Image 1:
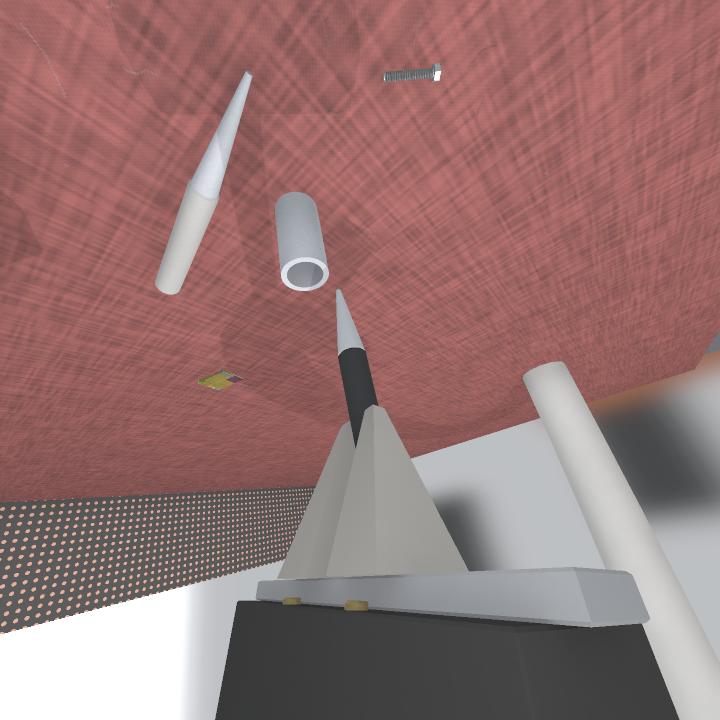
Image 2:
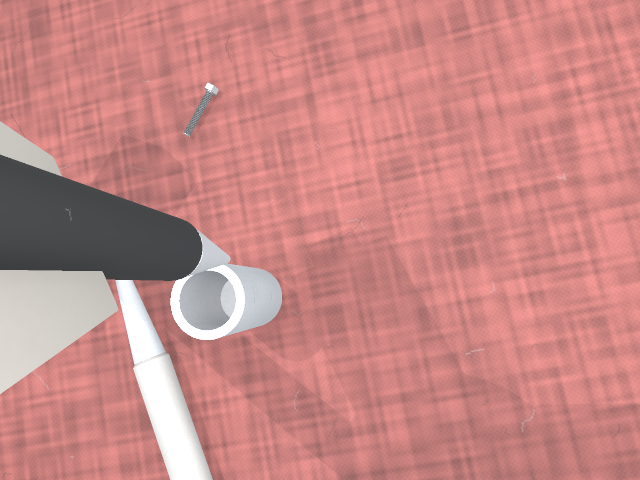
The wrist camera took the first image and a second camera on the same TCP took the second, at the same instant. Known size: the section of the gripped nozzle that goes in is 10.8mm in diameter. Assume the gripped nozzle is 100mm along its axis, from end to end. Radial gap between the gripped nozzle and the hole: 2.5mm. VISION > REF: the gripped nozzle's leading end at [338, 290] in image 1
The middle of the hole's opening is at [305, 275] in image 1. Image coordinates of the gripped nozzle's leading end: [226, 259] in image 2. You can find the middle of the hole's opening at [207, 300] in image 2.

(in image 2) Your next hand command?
Swing the gripped nozzle's back end 3° farther from the camera, pivoting on its tip. Shift the gripped nozzle 10.6 mm down in the image and 7.8 mm farther from the camera. Then guide it straight in.
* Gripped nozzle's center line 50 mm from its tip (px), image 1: [361, 399]
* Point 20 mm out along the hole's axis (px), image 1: [310, 312]
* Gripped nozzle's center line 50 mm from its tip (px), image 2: [115, 238]
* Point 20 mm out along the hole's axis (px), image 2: [172, 302]
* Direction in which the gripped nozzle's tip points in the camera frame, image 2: [0.10, 0.10, 0.99]
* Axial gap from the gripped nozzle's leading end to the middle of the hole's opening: 9.1 mm
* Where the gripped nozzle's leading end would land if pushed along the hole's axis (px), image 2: [238, 261]
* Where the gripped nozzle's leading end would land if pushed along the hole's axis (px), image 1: [335, 274]
